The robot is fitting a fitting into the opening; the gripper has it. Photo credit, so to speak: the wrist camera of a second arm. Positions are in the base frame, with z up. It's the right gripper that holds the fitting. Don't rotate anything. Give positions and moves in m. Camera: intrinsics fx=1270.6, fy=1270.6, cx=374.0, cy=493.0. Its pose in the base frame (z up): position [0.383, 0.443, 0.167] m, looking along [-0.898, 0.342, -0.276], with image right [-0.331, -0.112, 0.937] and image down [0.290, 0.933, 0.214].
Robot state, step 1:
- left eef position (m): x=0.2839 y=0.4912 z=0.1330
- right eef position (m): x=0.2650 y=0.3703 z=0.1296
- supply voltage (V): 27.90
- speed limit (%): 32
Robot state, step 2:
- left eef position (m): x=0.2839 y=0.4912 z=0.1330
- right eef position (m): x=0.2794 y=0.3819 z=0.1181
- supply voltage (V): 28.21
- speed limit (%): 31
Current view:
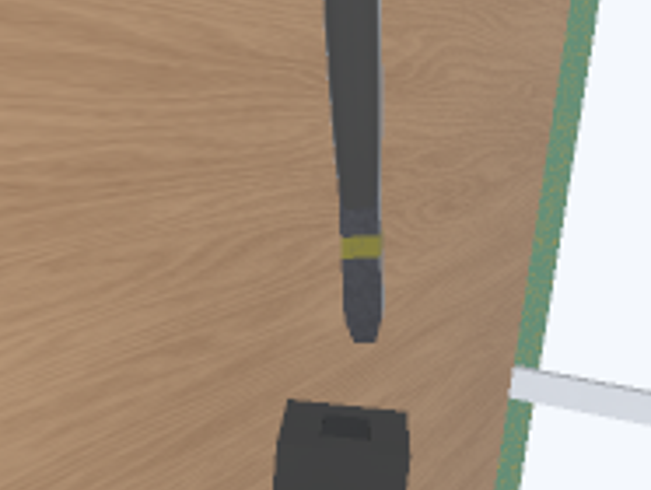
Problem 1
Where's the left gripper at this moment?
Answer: x=0.2839 y=0.4912 z=0.1330

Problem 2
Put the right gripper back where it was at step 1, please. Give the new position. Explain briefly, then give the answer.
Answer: Now at x=0.2794 y=0.3819 z=0.1181
Move by x=-0.0144 y=-0.0116 z=0.0115
x: 0.2794 - 0.0144 = 0.2650
y: 0.3819 - 0.0116 = 0.3703
z: 0.1181 + 0.0115 = 0.1296
So: x=0.2650 y=0.3703 z=0.1296

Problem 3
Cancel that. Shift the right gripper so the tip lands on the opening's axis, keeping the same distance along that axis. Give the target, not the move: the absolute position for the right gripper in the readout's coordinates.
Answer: x=0.2849 y=0.3819 z=0.1189
